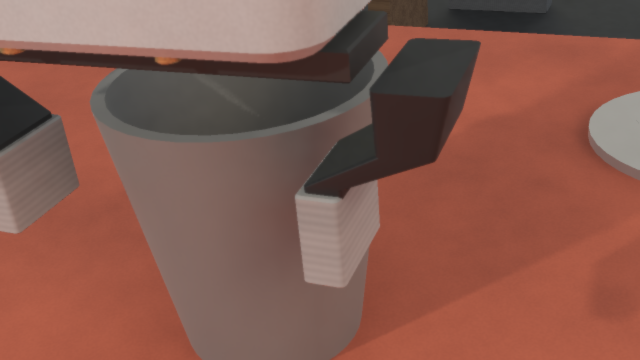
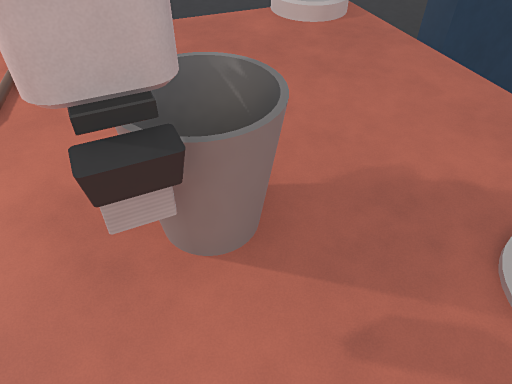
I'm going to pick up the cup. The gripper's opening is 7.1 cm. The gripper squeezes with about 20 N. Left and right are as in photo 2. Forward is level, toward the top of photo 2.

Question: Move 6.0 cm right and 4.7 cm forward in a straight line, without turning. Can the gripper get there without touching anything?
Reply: No.
